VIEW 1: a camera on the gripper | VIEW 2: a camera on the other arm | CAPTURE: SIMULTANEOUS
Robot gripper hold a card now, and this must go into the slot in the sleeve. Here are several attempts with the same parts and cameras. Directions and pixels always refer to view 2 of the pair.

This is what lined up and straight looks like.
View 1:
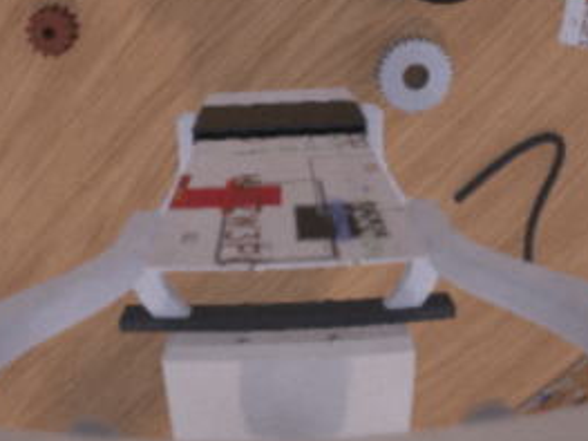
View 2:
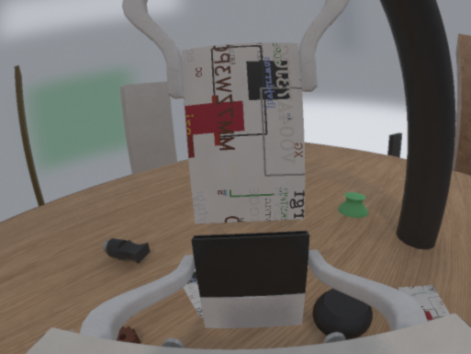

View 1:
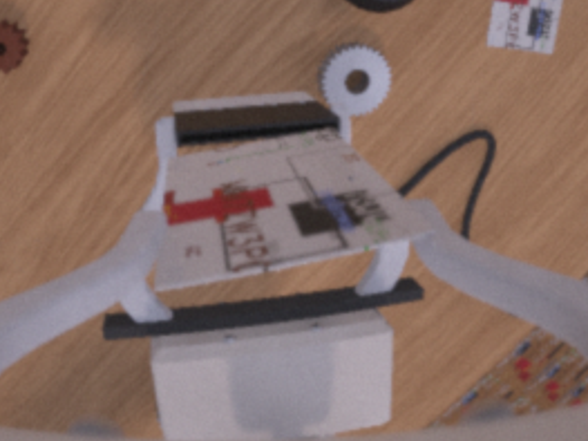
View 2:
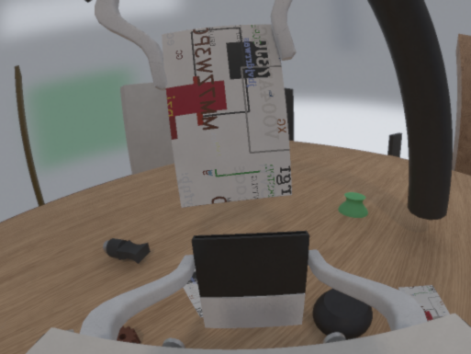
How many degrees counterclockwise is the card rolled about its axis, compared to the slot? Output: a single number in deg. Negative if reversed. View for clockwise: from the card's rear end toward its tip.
6.1

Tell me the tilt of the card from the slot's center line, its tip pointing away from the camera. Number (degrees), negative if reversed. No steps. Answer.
0.5

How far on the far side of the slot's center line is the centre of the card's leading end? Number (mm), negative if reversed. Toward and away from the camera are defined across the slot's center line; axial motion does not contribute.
0.7

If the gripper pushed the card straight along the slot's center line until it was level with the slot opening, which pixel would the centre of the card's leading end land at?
[239, 235]

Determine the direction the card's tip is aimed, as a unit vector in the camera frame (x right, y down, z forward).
[0.10, 0.94, 0.32]

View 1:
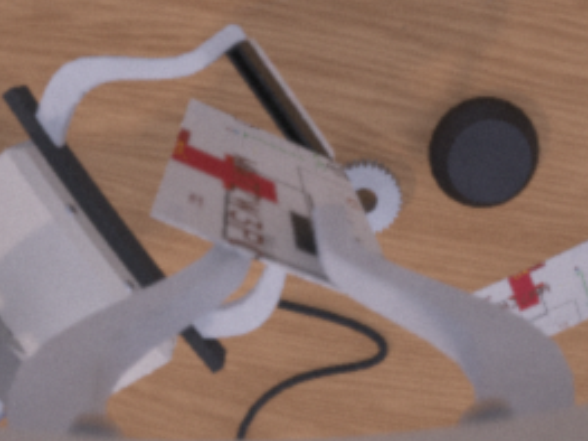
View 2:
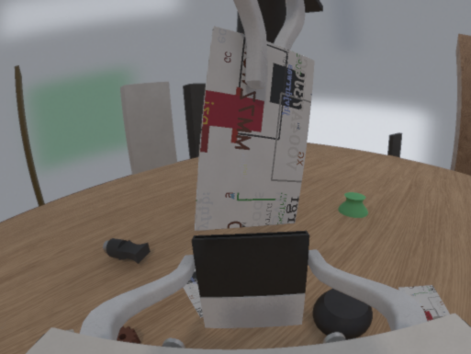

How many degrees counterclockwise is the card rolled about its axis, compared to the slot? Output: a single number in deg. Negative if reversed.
28.9

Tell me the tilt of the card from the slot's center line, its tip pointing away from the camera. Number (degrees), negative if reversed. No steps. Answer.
-1.1

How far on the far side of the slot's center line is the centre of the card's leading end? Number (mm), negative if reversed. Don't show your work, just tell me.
-5.5

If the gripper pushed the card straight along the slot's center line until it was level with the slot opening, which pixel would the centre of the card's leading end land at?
[250, 239]

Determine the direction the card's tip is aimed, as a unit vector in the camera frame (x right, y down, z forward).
[-0.10, 0.95, 0.30]

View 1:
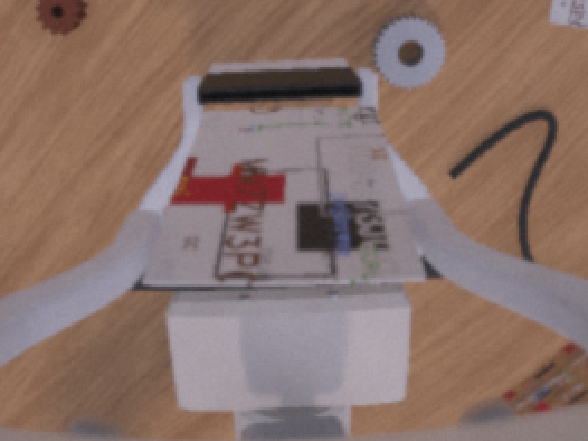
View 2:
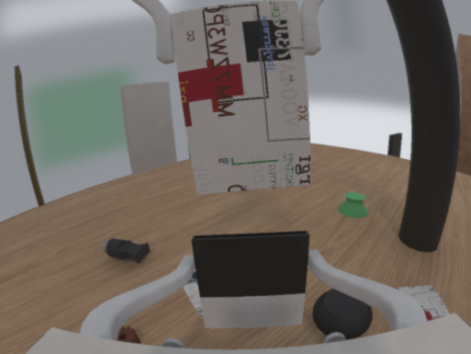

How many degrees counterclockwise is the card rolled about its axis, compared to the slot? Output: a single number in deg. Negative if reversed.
0.0

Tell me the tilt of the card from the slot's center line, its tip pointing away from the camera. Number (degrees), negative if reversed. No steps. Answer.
9.1

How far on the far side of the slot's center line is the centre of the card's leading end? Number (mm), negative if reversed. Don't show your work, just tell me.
-0.7

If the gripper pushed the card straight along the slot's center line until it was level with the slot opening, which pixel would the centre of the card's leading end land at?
[255, 235]

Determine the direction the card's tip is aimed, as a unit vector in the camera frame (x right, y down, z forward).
[0.11, 0.88, 0.46]

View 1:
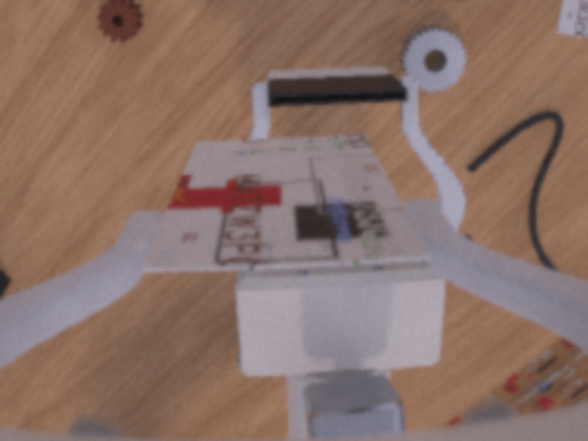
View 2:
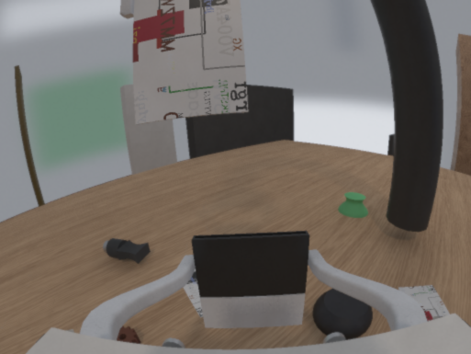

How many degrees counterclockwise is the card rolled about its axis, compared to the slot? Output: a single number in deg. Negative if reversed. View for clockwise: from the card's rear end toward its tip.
0.0

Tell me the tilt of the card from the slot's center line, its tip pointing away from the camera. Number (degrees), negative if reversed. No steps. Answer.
0.0

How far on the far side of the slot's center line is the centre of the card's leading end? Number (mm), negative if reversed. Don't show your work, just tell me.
2.6

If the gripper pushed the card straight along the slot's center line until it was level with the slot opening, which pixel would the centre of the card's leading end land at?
[200, 237]

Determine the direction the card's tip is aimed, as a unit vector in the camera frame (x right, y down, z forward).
[0.06, 0.95, 0.32]
